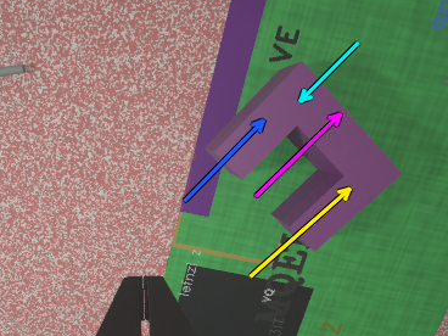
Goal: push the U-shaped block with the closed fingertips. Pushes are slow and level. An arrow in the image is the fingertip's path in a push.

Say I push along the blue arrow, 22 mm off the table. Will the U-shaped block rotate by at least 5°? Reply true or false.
true
